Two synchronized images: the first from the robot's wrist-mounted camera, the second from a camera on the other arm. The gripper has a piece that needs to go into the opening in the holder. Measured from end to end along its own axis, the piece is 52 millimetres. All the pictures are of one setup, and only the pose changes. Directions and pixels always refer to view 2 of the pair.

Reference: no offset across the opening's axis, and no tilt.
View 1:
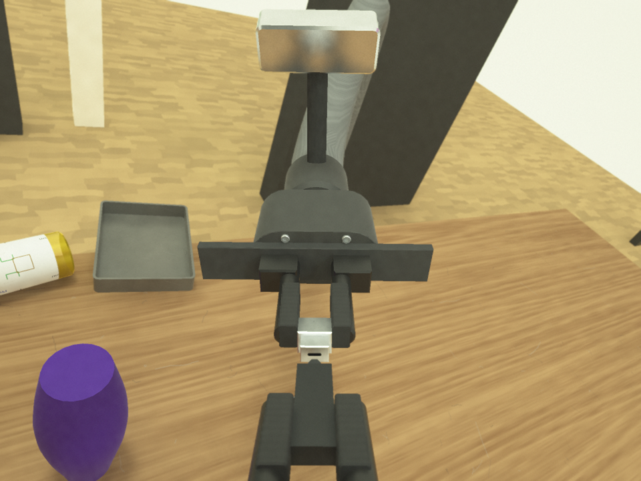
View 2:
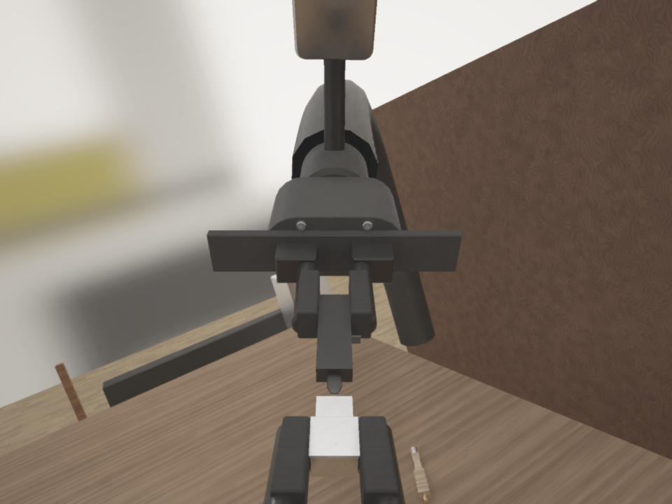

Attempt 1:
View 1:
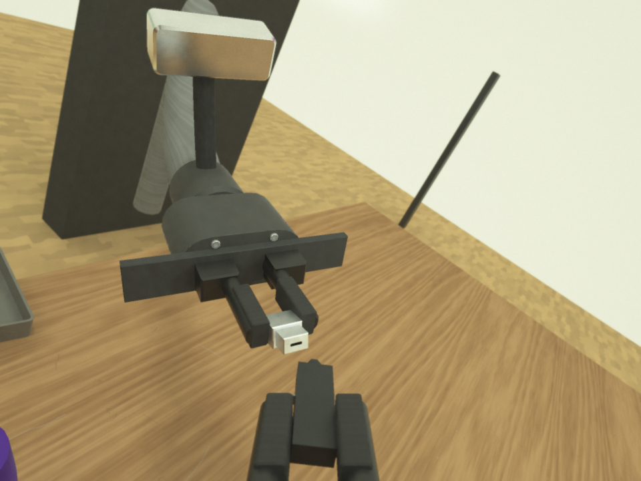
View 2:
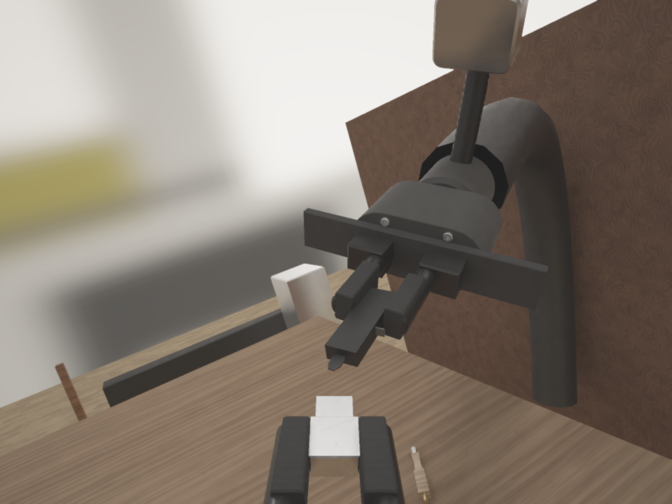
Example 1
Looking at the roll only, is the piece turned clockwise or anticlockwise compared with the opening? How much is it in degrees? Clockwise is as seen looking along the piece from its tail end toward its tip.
7.6° clockwise

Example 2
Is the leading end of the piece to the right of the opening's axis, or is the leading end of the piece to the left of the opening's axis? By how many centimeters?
0.13 cm left
